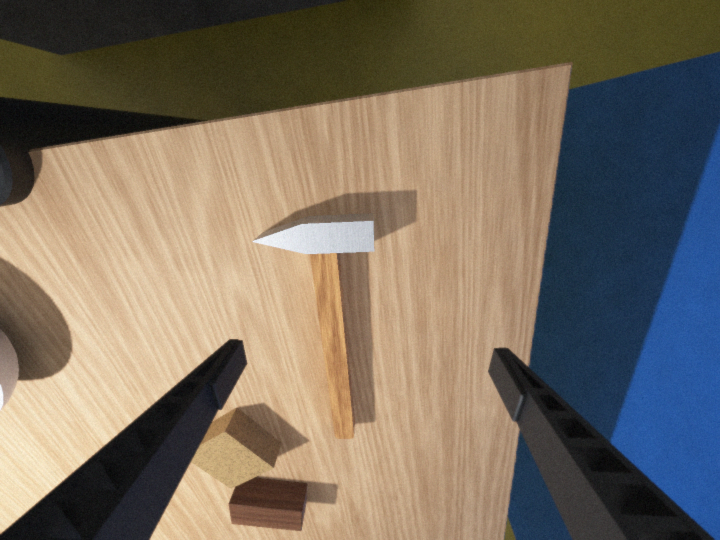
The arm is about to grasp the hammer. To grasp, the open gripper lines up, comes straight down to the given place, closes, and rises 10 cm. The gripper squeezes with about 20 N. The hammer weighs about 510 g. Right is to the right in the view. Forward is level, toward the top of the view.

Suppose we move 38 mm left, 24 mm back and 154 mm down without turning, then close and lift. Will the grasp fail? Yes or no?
No

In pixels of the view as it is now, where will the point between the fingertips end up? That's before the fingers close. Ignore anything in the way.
(327, 258)

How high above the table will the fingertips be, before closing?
13 mm
